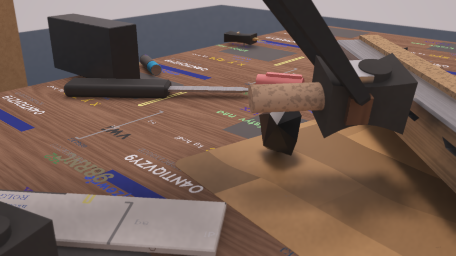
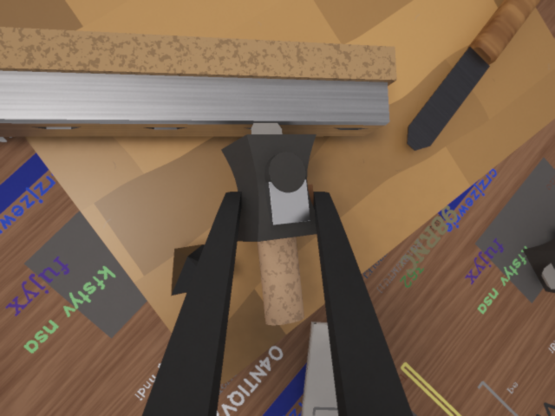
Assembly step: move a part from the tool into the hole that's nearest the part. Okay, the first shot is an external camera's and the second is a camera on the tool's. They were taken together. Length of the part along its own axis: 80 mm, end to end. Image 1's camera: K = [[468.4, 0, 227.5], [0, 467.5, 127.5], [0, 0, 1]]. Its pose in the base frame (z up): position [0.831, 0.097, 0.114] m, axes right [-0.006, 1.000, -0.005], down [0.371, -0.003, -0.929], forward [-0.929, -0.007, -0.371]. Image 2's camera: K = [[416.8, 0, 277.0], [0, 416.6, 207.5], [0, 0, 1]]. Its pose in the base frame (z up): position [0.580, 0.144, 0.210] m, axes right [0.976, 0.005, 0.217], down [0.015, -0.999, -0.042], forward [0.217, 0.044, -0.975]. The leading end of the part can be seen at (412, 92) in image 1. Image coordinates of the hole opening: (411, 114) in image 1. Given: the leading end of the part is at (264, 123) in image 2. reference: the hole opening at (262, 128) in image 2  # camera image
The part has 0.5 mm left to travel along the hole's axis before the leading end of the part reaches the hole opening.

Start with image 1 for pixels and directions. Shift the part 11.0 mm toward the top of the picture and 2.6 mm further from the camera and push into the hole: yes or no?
No. That move goes the wrong way. Tilt the part's back end 3.1° further from the camera, pivoting on its tip. Twist it 13.7° anticlockwise, as seen from its back end. Move the part 11.0 mm toward the bottom of the picture and 2.6 mm further from the camera. Then push it straight in.
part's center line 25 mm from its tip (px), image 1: (363, 94)
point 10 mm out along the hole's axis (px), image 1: (391, 115)
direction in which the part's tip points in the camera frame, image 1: [0.99, -0.04, 0.10]
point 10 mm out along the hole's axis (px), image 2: (263, 151)
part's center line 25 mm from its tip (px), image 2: (271, 184)
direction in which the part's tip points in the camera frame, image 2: [-0.10, -0.99, 0.02]
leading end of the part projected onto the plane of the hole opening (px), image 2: (264, 122)
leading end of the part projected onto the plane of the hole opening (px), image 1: (413, 92)

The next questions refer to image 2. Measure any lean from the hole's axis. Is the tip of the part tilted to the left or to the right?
The tip is tilted to the left.

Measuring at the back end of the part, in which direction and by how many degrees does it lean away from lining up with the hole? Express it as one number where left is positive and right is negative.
-3.2°

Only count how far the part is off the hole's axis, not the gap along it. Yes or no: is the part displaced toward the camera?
Yes
